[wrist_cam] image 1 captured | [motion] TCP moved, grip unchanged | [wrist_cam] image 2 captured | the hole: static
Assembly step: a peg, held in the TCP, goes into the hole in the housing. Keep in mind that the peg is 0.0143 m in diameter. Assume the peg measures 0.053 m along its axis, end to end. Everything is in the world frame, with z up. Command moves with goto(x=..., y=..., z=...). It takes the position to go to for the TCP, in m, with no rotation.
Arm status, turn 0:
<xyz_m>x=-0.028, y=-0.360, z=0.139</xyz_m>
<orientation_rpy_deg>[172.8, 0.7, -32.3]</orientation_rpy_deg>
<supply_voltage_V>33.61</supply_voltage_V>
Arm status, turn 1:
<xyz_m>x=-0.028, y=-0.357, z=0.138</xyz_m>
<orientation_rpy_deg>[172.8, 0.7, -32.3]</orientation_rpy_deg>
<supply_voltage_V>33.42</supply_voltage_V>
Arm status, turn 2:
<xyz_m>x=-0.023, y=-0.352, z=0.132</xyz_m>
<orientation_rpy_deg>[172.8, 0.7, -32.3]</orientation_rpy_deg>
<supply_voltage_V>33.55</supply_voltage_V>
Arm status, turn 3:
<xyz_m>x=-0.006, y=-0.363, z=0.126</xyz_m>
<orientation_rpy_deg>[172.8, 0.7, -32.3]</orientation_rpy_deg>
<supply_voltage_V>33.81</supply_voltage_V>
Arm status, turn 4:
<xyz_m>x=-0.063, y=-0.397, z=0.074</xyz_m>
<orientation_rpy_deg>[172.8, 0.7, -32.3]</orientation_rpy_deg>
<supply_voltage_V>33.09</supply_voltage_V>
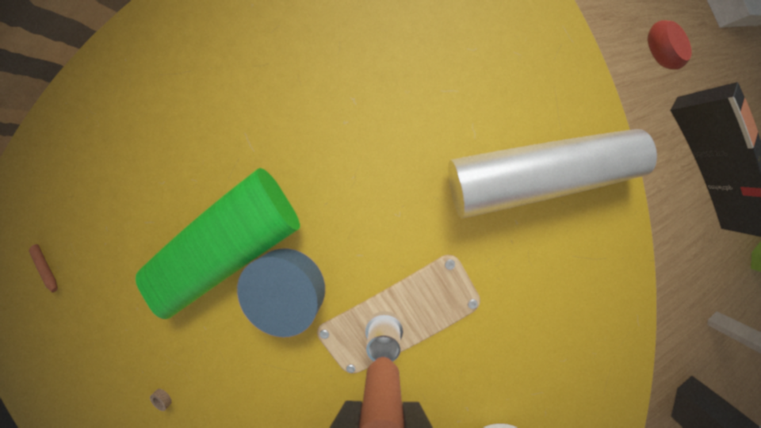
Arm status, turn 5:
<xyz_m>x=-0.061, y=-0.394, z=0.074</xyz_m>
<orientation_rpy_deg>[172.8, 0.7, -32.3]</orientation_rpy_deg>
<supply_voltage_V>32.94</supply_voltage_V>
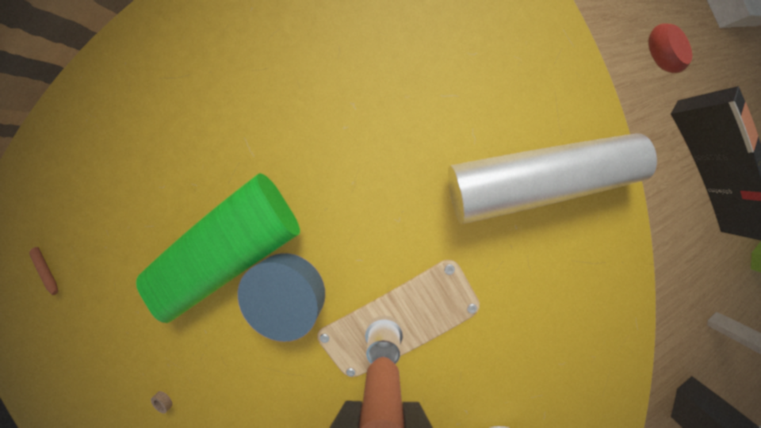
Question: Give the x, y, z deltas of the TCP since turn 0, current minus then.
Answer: x=-0.033, y=-0.034, z=-0.065

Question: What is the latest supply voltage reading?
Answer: 32.94 V

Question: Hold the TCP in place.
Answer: goto(x=-0.061, y=-0.394, z=0.074)
